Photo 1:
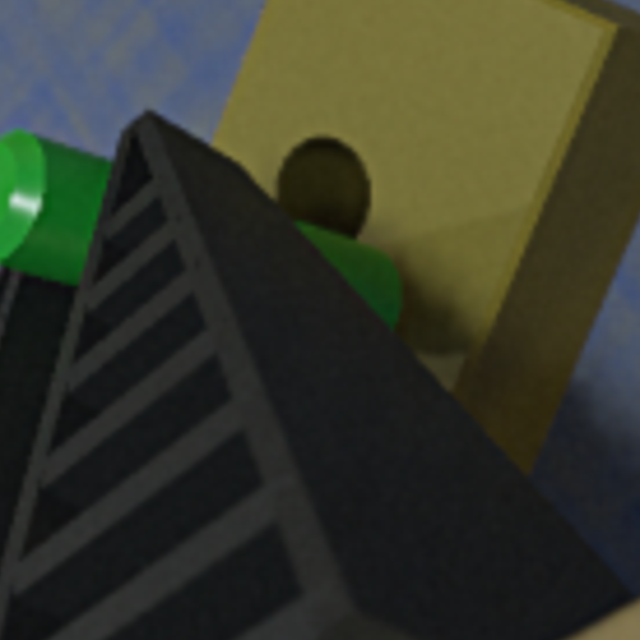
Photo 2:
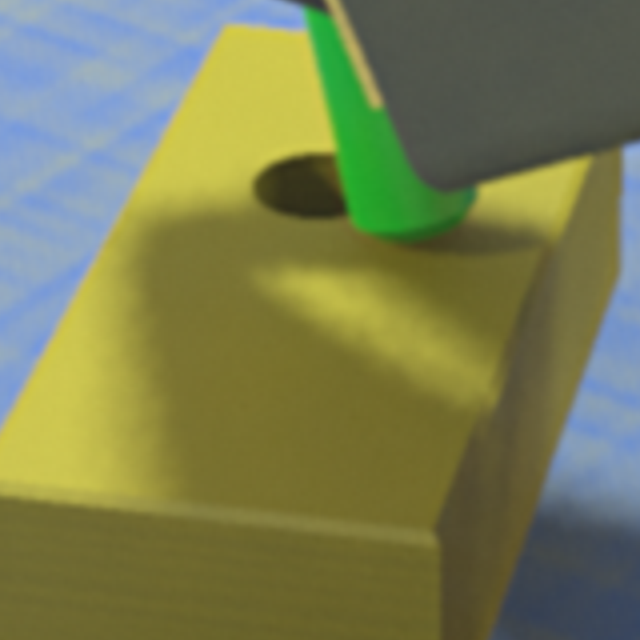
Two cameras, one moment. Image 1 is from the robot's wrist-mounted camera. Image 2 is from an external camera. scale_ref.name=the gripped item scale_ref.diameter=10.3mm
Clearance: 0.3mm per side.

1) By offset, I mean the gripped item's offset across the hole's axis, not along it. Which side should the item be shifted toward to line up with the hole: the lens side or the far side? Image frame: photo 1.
the far side

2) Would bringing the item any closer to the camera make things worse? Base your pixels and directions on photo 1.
Yes

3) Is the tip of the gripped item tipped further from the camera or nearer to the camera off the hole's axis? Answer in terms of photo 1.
nearer

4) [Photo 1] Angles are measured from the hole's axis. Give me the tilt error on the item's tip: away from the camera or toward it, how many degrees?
Toward the camera, 9.0°

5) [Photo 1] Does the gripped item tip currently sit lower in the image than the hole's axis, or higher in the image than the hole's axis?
lower

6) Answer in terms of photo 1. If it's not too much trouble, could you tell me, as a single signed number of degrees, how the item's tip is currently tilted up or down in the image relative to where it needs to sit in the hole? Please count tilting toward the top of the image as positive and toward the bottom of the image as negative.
-13.9°

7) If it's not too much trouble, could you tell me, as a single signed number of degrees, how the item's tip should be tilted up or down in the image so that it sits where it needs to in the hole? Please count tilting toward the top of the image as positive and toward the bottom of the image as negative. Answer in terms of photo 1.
+13.9°
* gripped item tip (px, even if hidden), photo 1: (369, 305)
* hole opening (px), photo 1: (322, 194)
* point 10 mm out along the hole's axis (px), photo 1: (256, 192)
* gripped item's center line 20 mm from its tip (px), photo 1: (204, 255)
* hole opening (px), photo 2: (320, 185)
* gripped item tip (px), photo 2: (419, 224)
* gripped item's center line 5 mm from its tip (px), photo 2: (406, 165)
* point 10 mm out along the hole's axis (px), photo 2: (319, 76)
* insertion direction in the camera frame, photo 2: [-0.03, 0.90, 0.43]
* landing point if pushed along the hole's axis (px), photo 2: (419, 237)
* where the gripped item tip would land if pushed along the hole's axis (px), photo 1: (376, 304)

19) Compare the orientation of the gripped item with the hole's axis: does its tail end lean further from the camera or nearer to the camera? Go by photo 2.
further

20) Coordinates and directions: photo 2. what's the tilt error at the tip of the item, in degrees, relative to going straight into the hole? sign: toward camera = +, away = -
+11.1°

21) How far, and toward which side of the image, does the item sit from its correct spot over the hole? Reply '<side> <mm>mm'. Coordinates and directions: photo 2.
right 7.9mm

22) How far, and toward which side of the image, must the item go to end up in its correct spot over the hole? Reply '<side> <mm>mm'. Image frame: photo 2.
left 7.9mm
